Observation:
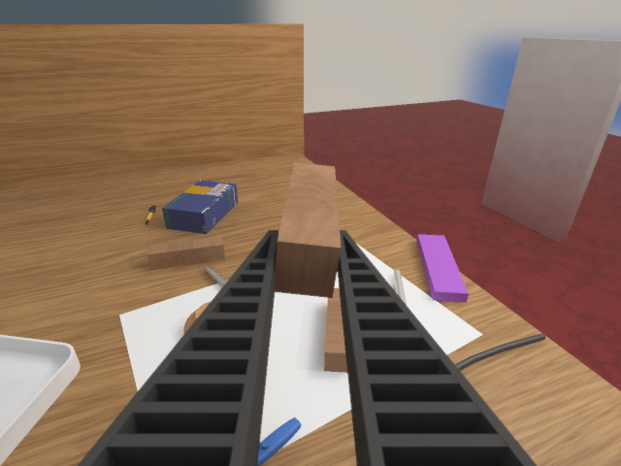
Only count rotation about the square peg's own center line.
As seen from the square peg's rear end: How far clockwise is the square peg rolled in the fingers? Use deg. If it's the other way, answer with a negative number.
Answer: 6

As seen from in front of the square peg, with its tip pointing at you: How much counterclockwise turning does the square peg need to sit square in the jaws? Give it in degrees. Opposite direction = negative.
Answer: -6

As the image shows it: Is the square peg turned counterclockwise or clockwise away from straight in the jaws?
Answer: clockwise

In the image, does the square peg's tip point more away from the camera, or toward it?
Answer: away
